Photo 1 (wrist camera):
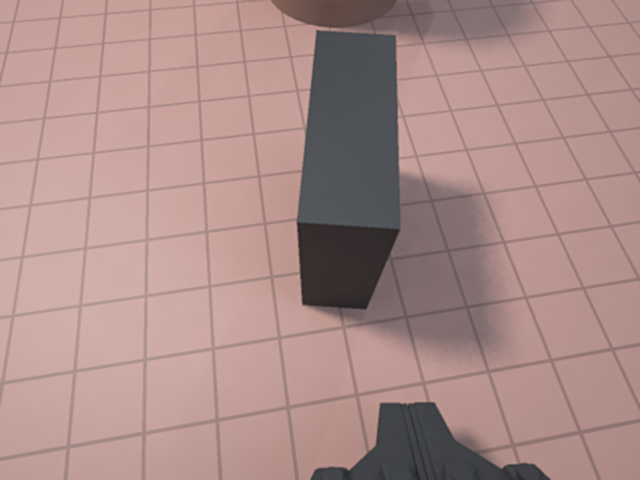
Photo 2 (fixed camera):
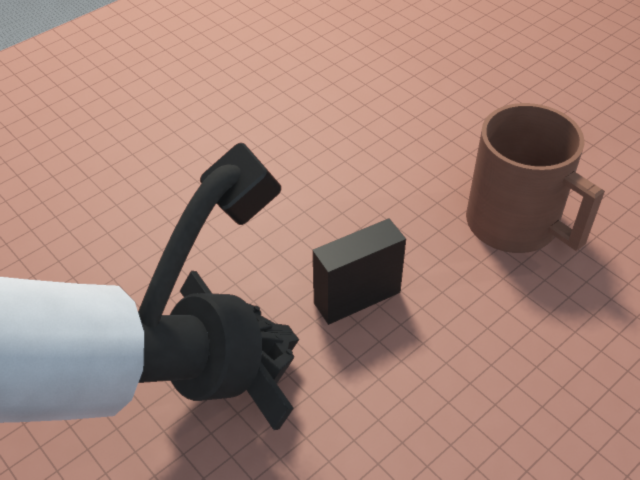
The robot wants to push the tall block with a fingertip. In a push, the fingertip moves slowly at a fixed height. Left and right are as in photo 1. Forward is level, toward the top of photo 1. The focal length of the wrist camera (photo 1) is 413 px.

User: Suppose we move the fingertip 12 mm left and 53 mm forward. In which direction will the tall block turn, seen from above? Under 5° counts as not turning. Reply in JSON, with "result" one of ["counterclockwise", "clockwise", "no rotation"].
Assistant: {"result": "no rotation"}

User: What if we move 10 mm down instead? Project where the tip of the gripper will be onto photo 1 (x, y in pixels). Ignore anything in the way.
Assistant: (396, 430)

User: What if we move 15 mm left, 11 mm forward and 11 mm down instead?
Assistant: (346, 392)
